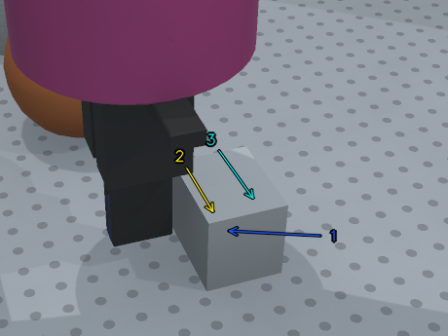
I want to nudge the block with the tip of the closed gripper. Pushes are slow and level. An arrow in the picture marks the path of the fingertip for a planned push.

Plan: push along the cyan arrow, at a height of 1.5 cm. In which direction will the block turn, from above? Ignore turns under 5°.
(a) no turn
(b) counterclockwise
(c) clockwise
c
